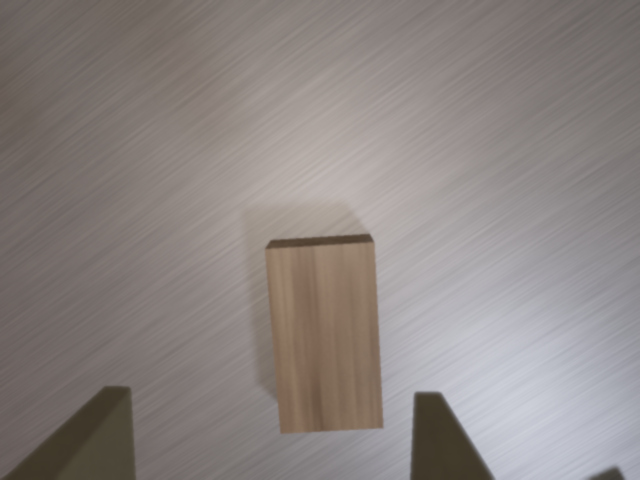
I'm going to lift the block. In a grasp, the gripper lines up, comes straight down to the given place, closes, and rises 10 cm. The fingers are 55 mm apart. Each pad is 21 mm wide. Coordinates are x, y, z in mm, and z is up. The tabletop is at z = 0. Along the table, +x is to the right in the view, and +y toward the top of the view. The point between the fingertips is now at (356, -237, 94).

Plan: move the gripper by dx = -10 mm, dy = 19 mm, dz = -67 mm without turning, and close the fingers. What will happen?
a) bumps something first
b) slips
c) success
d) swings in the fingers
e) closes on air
e

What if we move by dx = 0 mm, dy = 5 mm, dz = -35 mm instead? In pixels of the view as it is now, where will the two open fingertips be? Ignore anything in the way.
(182, 348) and (390, 351)

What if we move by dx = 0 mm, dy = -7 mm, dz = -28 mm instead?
(176, 403) and (392, 407)
